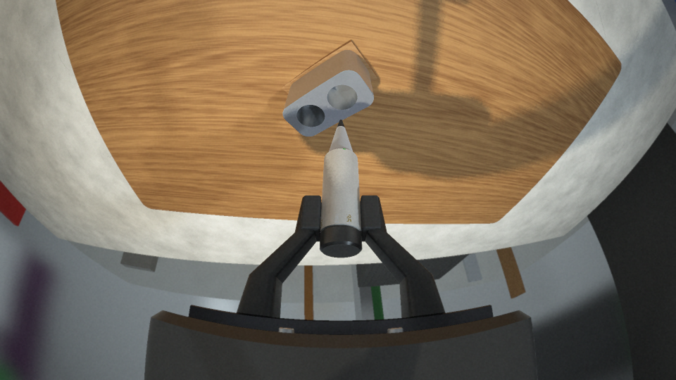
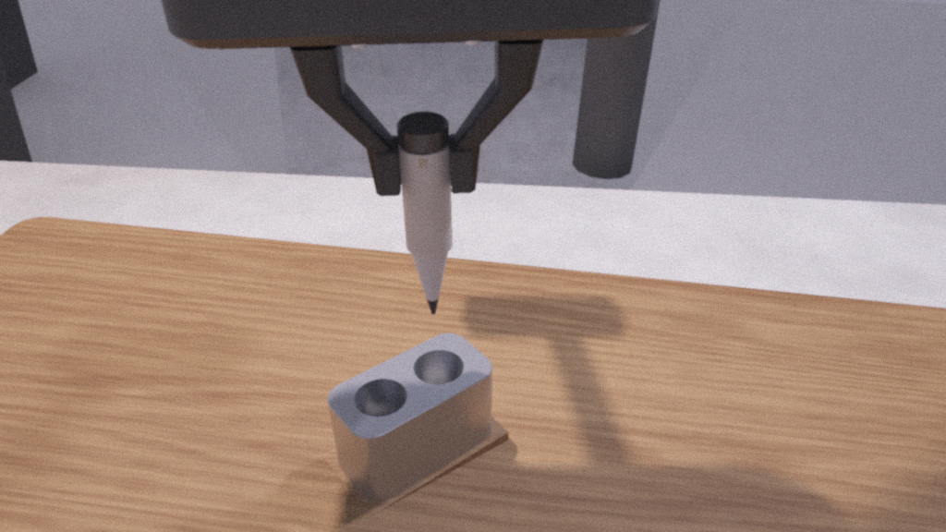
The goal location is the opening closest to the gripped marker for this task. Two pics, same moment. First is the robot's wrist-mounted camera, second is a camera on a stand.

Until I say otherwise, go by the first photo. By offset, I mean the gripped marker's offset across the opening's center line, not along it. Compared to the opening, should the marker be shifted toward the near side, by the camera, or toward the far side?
Toward the far side, 1.1 mm.
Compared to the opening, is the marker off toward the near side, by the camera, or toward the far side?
Toward the near side, 1.1 mm.
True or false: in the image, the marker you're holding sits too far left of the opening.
True
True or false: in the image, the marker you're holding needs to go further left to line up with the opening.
False
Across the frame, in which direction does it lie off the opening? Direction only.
left
